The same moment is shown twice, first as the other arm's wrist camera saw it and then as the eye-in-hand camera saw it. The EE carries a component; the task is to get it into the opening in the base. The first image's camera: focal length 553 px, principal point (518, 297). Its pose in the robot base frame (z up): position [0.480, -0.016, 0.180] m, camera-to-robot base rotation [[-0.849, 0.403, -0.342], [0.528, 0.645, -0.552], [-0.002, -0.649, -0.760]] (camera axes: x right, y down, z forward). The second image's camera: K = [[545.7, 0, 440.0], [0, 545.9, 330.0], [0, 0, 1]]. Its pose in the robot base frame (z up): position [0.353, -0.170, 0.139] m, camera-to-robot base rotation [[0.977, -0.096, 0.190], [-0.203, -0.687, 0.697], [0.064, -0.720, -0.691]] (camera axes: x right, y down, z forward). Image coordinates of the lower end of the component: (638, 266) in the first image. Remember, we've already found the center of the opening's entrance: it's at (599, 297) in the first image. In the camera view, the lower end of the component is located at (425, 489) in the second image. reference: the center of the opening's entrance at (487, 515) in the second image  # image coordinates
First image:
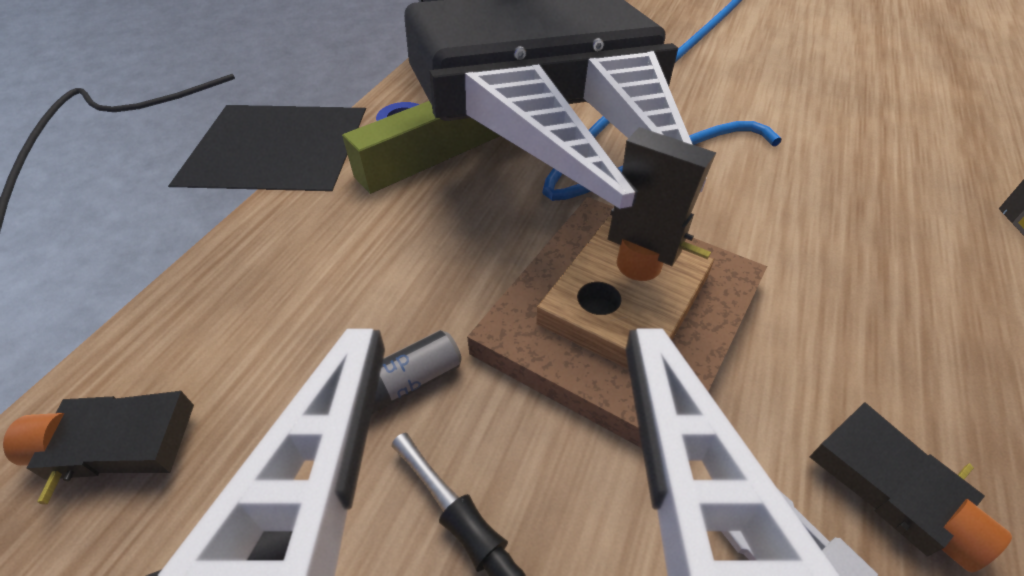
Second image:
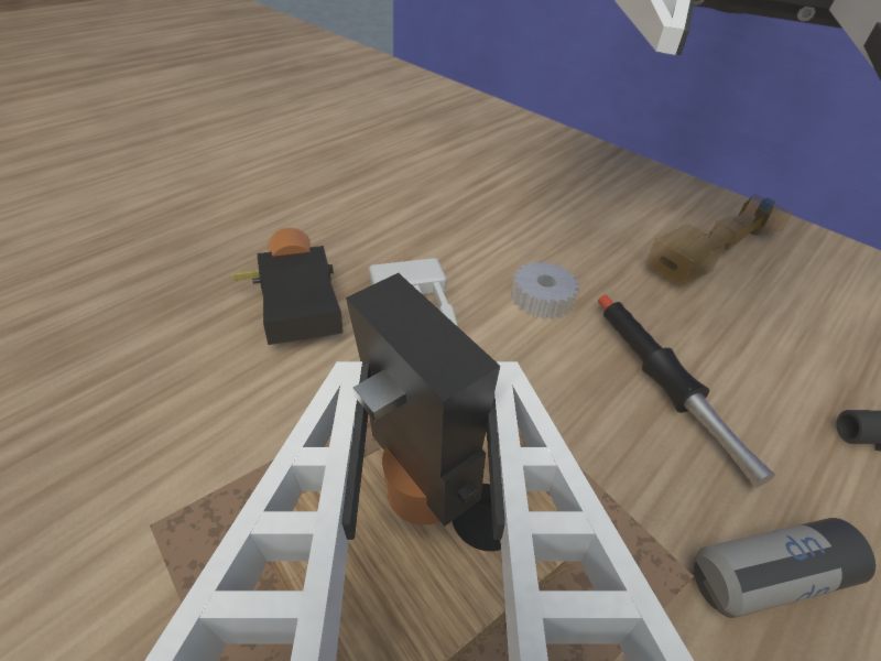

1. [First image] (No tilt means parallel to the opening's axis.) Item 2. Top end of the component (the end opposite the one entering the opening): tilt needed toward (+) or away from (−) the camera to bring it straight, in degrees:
4°
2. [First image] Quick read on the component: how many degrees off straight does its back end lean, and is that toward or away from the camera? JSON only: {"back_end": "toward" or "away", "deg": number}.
{"back_end": "away", "deg": 4}
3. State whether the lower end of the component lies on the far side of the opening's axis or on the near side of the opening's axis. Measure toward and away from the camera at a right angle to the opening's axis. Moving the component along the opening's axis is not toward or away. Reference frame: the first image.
Far side
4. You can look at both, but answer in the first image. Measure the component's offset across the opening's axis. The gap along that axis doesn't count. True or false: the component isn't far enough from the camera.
False
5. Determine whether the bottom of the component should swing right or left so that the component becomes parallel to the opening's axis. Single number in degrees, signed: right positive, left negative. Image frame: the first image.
+2
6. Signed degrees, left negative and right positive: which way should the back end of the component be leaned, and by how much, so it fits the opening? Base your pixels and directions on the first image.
-2°
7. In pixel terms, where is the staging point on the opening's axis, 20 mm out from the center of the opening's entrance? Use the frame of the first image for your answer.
(605, 260)
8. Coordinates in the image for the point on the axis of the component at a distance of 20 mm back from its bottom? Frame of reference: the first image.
(650, 222)
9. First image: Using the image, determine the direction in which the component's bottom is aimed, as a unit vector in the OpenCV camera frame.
[-0.04, 0.70, 0.72]
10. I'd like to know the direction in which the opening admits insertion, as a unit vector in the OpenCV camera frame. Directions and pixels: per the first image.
[0.00, 0.65, 0.76]
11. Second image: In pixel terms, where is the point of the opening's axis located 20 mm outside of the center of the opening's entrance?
(499, 468)
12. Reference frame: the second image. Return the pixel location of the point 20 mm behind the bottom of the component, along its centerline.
(423, 438)
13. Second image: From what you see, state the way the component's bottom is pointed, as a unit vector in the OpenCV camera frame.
[0.00, 0.69, 0.72]
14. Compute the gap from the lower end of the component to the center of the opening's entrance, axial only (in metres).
0.0114 m
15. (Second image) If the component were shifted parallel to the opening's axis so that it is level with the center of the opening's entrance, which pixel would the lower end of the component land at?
(422, 515)
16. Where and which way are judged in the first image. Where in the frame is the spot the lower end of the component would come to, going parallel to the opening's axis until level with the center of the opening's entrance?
(633, 286)
